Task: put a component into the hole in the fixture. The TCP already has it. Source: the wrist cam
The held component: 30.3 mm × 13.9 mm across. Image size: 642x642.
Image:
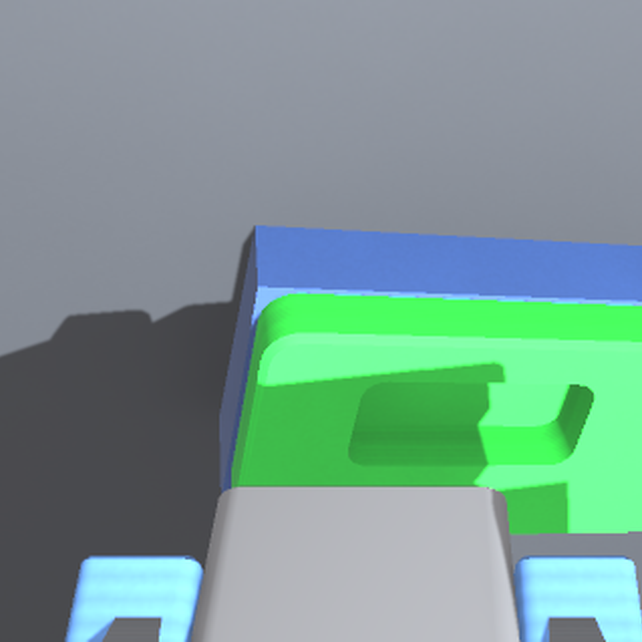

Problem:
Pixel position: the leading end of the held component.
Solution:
[363, 524]

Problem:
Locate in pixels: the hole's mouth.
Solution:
[472, 425]

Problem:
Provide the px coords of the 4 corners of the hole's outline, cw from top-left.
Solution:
[364, 381], [600, 385], [569, 465], [343, 466]

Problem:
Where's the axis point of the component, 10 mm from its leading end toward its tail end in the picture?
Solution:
[359, 611]

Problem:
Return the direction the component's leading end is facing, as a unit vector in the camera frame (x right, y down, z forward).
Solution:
[0.00, -0.47, 0.88]

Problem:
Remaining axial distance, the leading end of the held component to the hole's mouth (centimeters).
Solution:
1.87 cm

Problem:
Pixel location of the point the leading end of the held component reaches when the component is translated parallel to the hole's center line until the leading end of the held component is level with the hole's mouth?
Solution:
[343, 392]

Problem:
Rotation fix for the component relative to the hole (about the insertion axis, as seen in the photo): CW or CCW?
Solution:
CW

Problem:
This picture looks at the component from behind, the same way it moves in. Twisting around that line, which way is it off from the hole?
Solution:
Counterclockwise.

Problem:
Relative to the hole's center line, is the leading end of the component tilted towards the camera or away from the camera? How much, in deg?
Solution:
away, 3.6°

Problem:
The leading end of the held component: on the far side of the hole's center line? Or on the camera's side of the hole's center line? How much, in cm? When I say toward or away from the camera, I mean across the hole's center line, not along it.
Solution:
camera's side, 1.15 cm

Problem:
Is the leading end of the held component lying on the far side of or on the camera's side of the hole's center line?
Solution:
camera's side

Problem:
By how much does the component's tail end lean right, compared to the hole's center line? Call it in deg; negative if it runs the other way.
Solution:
-9.7

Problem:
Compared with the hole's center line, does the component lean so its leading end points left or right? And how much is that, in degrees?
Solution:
right, 9.7°

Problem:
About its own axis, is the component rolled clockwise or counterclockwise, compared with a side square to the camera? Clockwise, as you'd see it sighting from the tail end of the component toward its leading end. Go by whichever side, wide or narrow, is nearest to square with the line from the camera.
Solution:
counterclockwise
